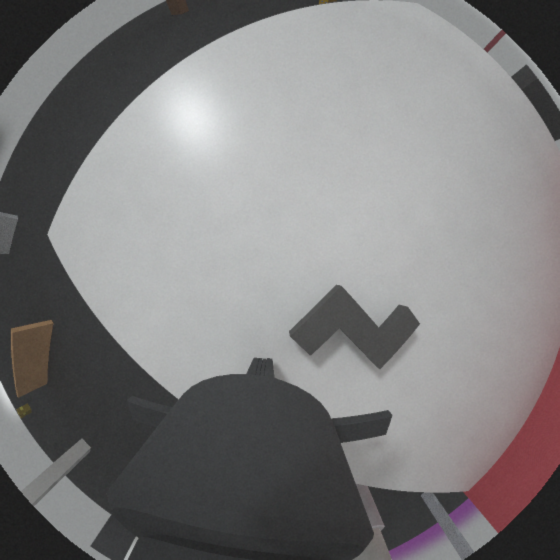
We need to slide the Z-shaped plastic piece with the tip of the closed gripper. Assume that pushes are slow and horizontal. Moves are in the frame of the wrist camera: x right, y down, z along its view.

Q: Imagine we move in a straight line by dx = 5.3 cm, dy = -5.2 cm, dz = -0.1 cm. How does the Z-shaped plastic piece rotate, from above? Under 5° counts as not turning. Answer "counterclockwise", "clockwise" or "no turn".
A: clockwise

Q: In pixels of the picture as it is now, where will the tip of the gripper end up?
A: [334, 303]
